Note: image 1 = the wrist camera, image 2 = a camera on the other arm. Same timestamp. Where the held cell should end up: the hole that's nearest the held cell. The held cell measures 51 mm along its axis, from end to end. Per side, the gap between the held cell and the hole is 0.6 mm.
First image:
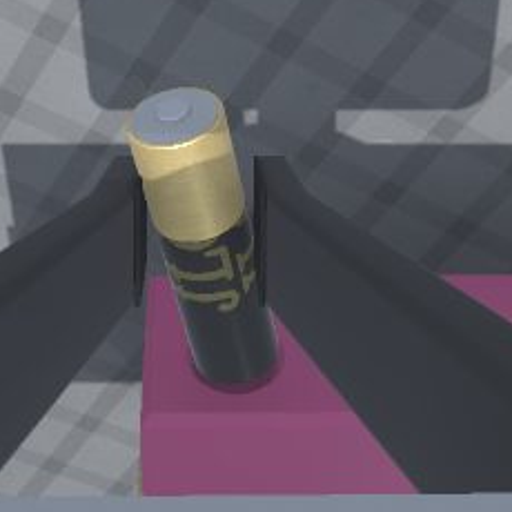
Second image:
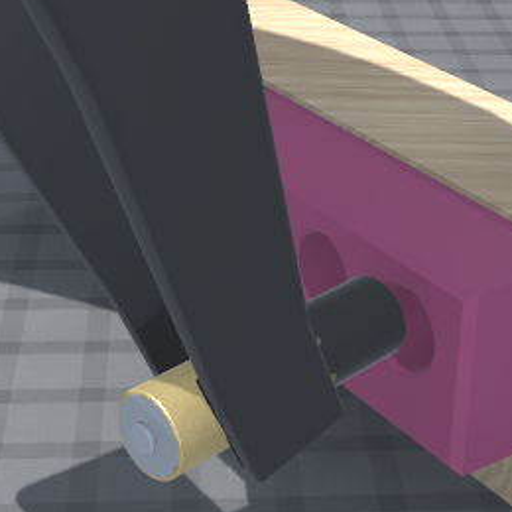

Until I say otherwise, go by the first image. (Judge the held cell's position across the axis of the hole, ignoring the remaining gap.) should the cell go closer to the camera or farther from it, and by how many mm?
farther from the camera, 5 mm
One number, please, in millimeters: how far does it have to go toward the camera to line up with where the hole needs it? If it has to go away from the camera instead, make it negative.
-5 mm
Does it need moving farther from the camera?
Yes.
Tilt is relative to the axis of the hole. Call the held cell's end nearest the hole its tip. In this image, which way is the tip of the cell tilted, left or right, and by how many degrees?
Right, 11.3 degrees
